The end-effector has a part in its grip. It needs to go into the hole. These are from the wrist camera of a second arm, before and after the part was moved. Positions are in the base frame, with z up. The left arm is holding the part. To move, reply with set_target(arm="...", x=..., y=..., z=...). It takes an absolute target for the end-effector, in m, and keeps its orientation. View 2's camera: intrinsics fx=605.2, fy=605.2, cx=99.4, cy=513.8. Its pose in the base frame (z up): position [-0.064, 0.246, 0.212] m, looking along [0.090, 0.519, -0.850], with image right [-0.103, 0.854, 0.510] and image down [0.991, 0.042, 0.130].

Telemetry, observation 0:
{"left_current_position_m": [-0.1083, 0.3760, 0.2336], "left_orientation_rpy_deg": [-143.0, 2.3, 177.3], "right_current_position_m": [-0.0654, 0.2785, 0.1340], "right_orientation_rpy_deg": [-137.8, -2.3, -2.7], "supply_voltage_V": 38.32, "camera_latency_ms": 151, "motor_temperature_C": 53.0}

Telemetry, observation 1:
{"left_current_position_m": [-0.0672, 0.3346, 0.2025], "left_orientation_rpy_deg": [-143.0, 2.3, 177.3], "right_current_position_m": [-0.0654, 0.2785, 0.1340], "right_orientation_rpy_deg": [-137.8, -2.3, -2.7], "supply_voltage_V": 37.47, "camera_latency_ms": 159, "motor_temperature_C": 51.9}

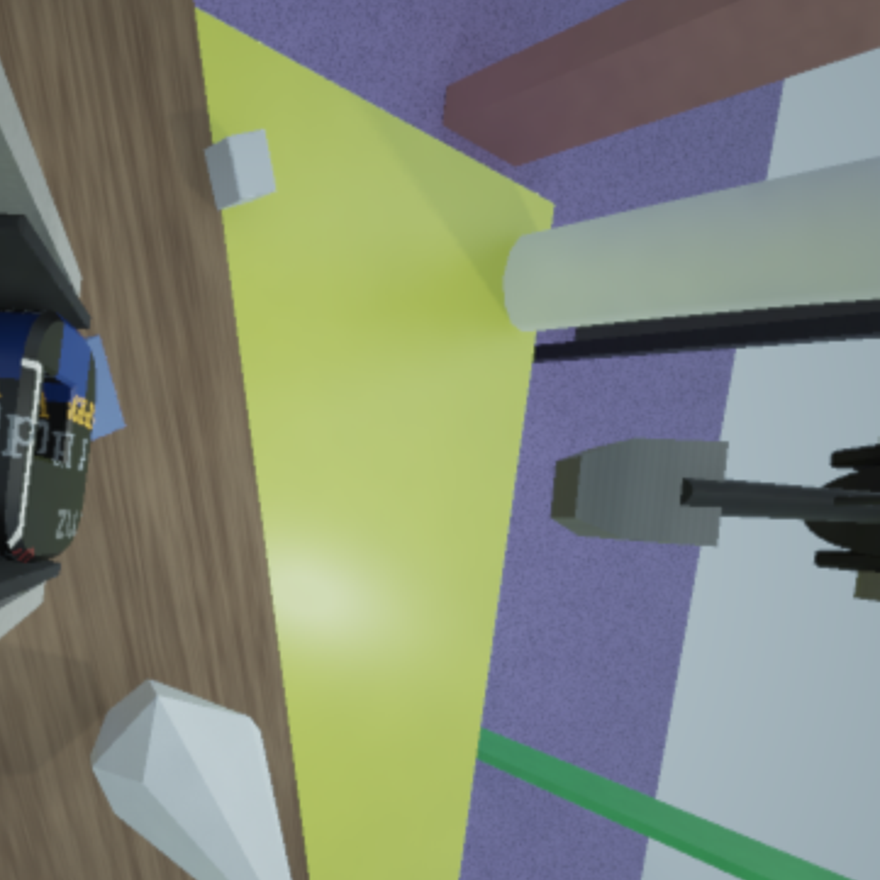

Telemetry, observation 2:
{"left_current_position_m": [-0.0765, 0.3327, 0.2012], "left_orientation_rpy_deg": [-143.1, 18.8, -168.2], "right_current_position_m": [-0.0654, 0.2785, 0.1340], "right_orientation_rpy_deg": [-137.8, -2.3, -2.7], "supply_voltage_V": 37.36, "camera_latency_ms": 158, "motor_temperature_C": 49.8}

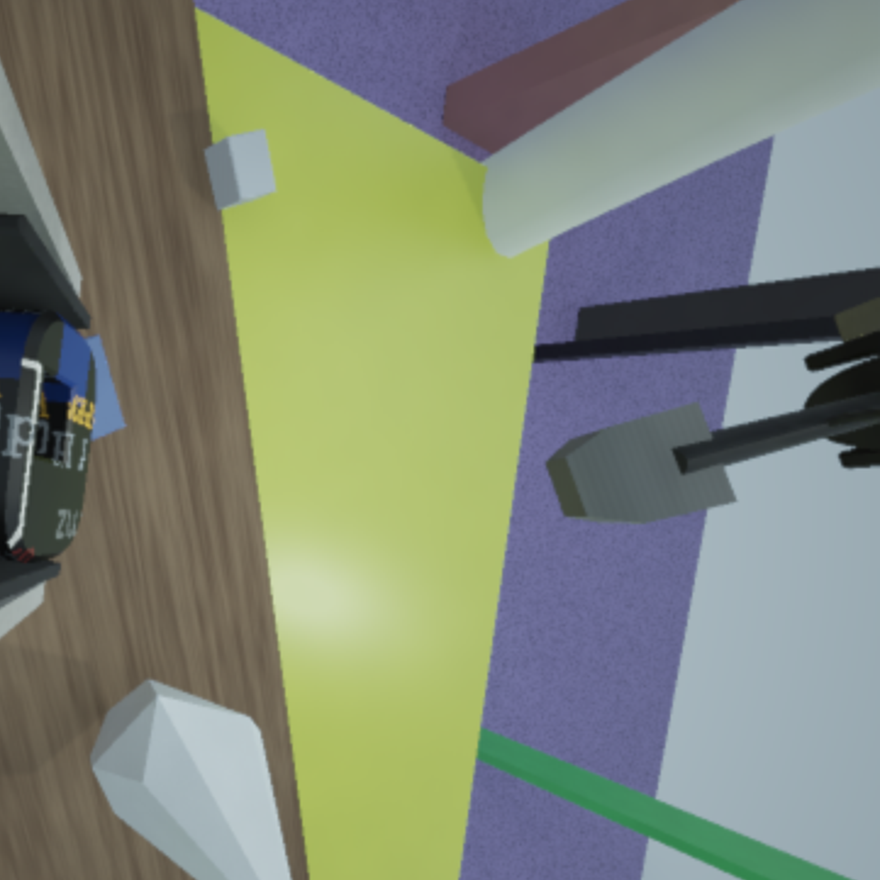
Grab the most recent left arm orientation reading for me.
[-143.1, 18.8, -168.2]

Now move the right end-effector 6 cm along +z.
set_target(arm="right", x=-0.0654, y=0.2785, z=0.1940)
